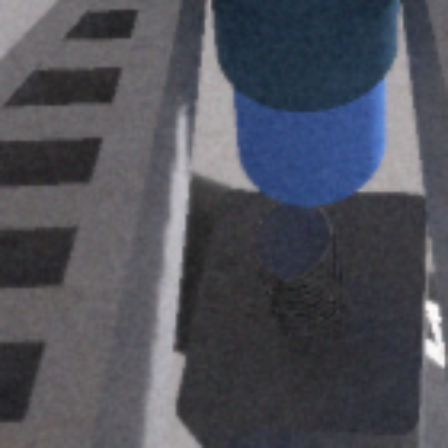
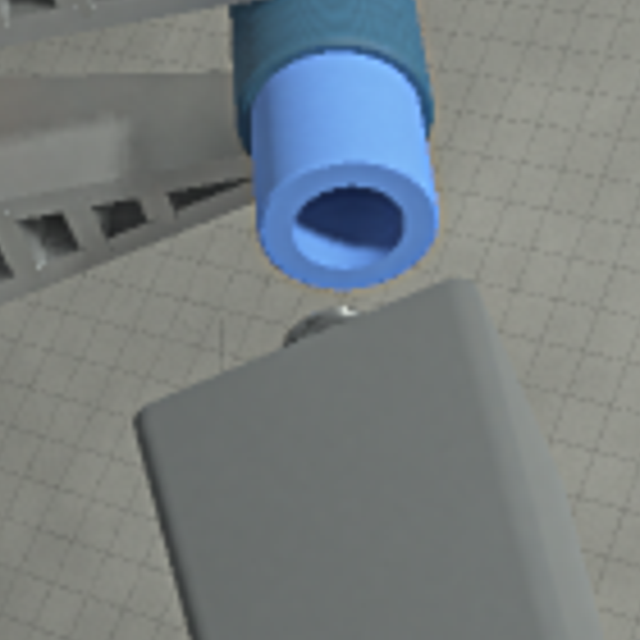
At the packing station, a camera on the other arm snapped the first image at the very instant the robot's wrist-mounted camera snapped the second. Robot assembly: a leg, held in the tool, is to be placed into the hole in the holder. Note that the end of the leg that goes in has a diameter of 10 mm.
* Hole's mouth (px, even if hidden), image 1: (311,143)
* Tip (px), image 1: (292,236)
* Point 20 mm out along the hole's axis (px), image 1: (316,254)
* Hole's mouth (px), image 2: (349,228)
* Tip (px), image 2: (333,346)
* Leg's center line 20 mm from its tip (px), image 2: (373,499)
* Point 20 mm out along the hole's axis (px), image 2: (368,385)
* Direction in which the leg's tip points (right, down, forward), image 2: [-0.26, -0.61, 0.75]
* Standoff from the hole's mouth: 12.2 mm
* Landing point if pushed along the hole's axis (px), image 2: (323,254)
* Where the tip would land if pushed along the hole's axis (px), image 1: (288,166)

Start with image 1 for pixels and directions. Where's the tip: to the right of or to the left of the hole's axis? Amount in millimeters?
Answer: 2.9 mm left

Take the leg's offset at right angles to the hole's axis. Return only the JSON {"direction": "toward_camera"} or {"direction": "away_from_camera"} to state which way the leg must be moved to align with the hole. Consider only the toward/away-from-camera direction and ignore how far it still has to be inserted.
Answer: {"direction": "away_from_camera"}

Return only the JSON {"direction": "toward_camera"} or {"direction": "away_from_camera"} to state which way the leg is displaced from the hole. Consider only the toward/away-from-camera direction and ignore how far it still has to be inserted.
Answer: {"direction": "toward_camera"}

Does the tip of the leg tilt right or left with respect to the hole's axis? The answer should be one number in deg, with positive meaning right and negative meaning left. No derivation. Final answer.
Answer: -7

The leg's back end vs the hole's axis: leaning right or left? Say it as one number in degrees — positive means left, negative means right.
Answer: -7

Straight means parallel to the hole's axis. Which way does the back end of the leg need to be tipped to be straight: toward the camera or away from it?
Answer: The back end needs to be tipped toward the camera.
